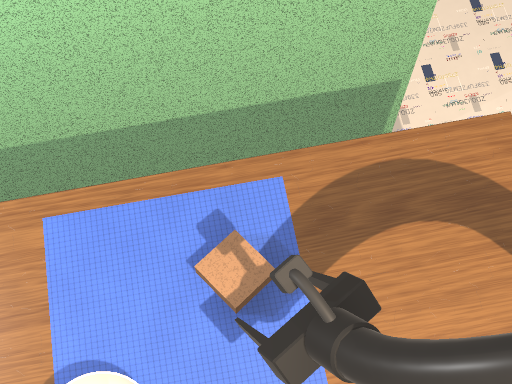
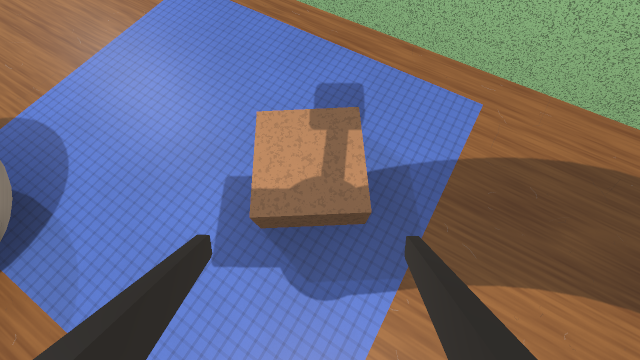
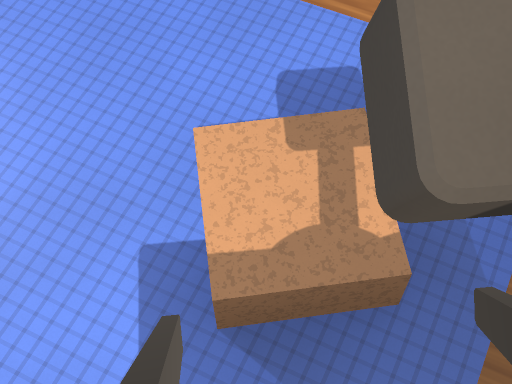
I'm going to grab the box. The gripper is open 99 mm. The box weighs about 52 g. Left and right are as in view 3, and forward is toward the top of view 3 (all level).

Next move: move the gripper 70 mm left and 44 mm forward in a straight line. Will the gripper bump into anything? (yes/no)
no
